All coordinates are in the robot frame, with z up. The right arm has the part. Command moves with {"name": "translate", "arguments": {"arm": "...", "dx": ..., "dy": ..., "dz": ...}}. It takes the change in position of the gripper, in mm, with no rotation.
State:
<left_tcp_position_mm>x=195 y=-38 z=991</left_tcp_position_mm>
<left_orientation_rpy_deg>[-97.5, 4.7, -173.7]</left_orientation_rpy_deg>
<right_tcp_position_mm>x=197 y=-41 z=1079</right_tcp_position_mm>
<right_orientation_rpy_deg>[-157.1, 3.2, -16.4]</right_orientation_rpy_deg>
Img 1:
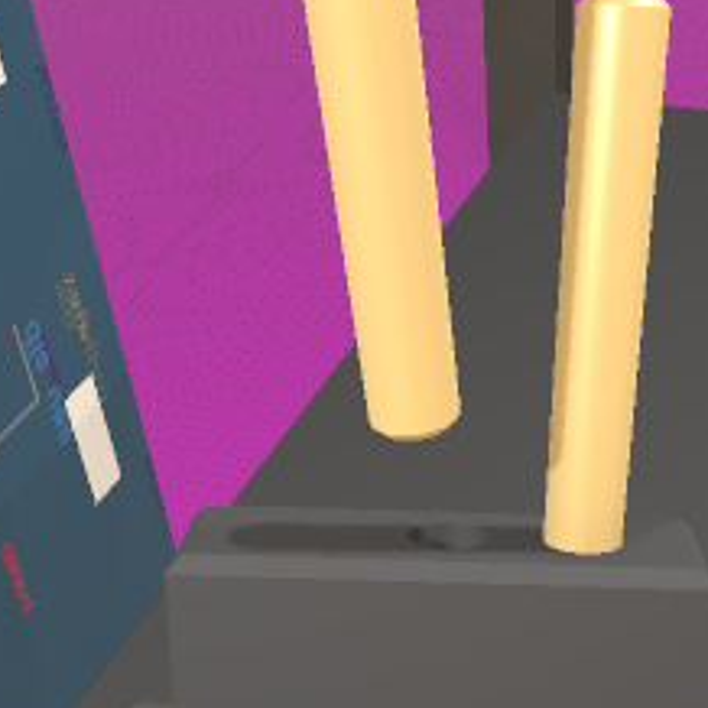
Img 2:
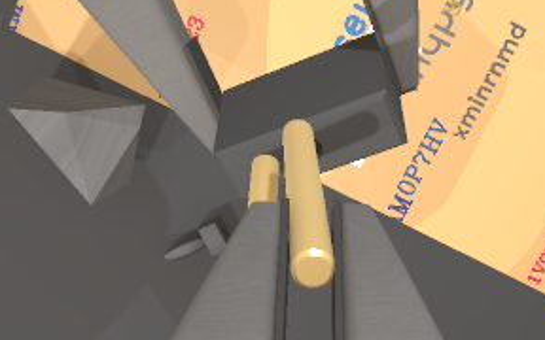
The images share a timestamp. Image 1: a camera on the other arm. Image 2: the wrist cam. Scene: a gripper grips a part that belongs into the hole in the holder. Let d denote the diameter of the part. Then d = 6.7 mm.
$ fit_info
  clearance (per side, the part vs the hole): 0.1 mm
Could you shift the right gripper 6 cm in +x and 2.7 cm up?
{"name": "translate", "arguments": {"arm": "right", "dx": 60, "dy": 0, "dz": 27}}
